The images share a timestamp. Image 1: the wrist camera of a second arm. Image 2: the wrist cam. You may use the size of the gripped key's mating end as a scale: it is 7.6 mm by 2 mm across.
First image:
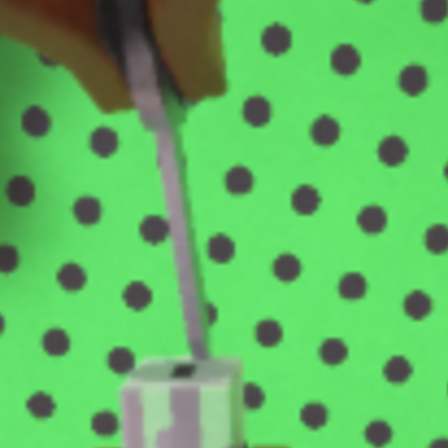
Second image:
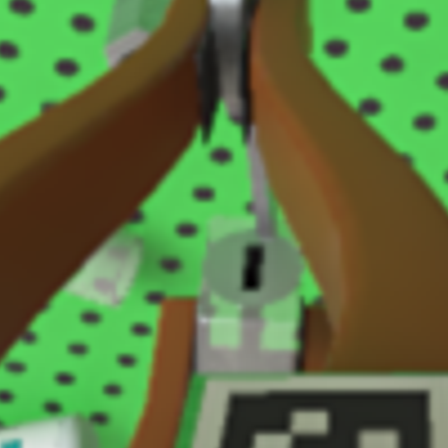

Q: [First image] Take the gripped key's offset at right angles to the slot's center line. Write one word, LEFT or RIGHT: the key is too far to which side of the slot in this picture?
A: RIGHT
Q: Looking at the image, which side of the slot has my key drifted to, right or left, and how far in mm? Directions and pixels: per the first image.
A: Right, 2 mm
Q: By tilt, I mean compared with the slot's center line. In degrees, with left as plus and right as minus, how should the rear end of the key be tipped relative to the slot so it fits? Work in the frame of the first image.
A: -6°
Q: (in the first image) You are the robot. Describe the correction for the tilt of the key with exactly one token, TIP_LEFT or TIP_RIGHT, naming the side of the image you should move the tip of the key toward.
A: TIP_LEFT
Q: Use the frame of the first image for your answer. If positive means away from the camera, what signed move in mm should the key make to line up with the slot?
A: -6 mm
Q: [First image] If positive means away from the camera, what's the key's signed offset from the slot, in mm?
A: +6 mm
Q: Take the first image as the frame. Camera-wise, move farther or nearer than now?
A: Nearer
